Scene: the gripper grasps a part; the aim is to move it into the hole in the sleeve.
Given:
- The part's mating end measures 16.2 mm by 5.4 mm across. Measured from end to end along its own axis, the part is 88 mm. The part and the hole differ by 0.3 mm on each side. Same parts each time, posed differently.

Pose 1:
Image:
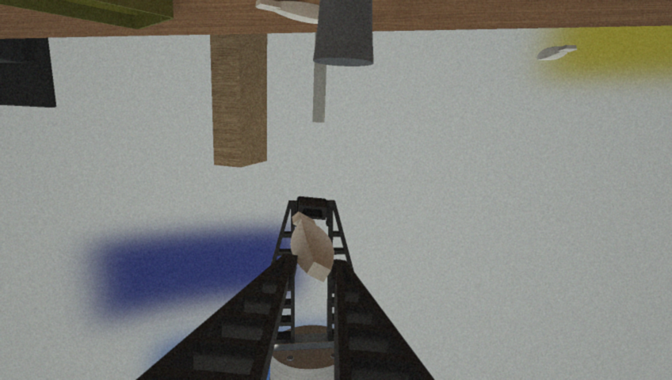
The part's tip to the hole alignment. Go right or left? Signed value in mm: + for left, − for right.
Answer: -6.2
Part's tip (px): (304, 218)
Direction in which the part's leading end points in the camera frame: [-0.16, -0.19, 0.97]
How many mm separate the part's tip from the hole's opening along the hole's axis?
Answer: Unclear from this far: roughly 13 to 41 mm. A closer look would help.

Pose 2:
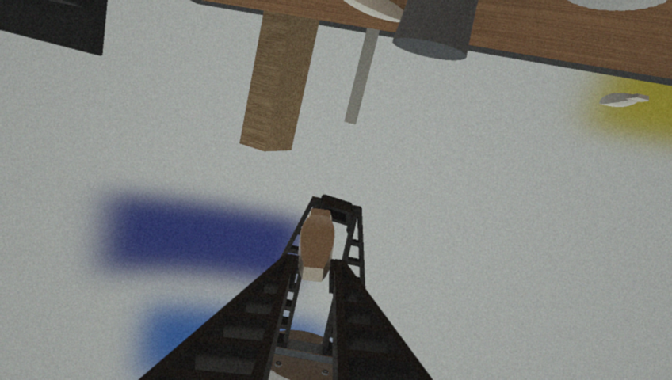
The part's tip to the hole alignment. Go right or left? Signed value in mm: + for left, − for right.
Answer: -10.3
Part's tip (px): (320, 212)
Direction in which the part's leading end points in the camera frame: [0.00, -0.25, 0.97]
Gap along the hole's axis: 2.7 mm
